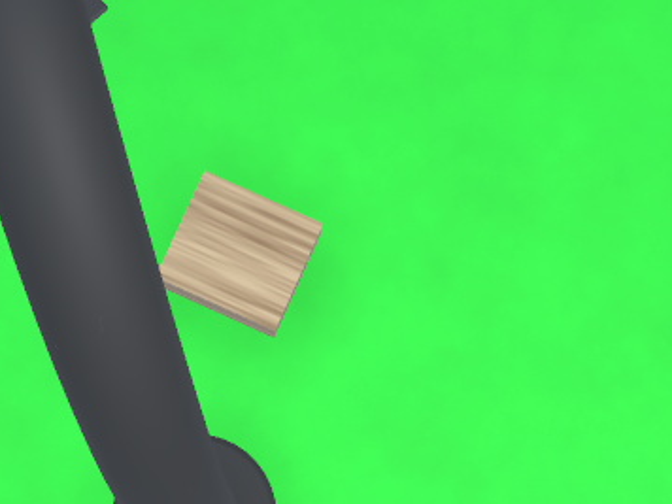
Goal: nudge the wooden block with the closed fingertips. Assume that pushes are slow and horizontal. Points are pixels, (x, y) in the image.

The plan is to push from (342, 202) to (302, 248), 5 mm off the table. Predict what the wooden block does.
It slides, and turns clockwise by about 15° (seen from above).
